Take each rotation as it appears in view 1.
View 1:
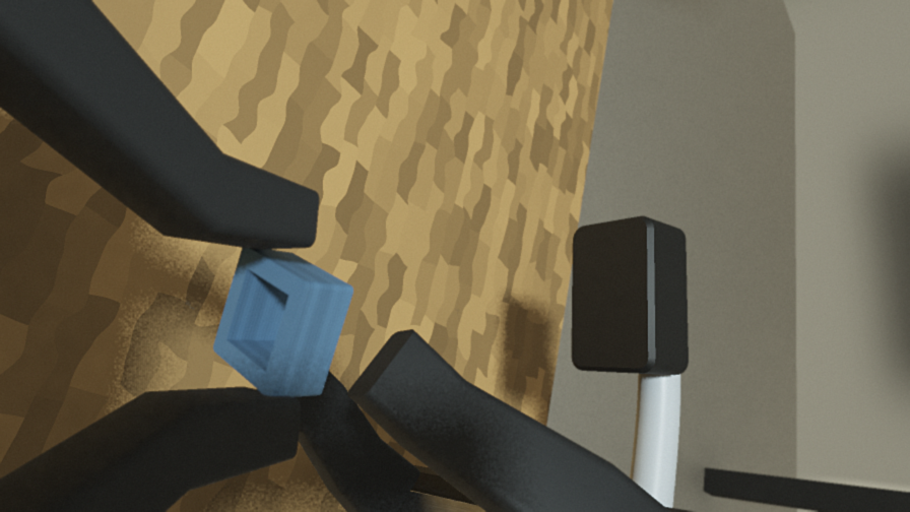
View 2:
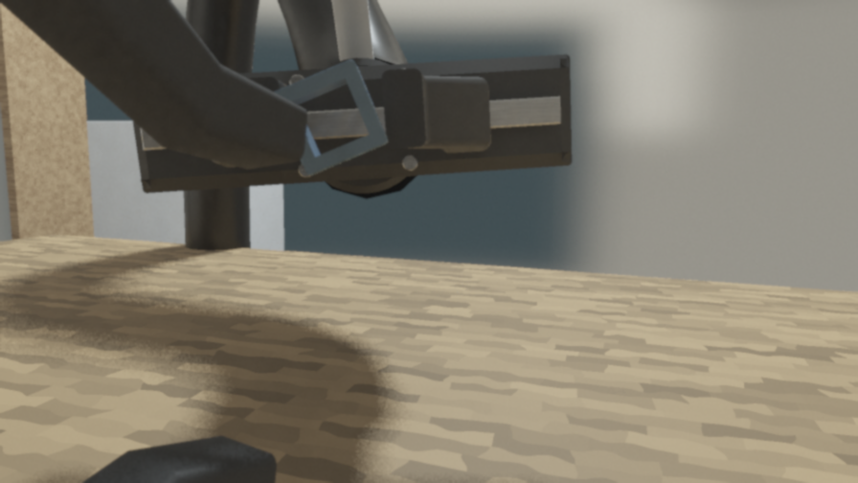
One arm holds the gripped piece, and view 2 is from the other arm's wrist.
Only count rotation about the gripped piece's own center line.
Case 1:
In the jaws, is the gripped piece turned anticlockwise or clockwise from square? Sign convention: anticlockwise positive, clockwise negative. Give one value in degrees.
-19
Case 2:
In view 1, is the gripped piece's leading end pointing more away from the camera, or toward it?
away
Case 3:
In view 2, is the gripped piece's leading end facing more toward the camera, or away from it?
toward
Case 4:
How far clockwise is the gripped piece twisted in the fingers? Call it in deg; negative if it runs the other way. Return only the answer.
19
